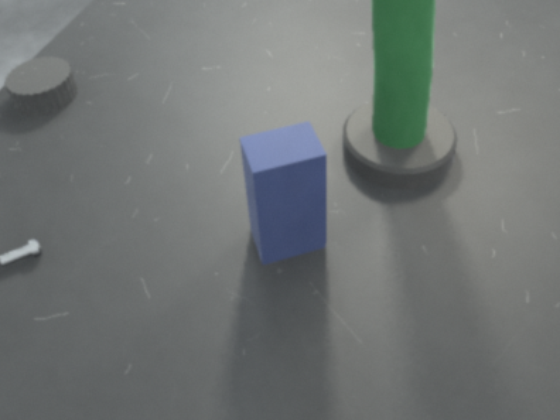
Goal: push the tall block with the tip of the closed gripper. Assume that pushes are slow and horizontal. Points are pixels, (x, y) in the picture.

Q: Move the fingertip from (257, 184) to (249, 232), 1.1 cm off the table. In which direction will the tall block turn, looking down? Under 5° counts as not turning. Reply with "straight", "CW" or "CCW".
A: CCW
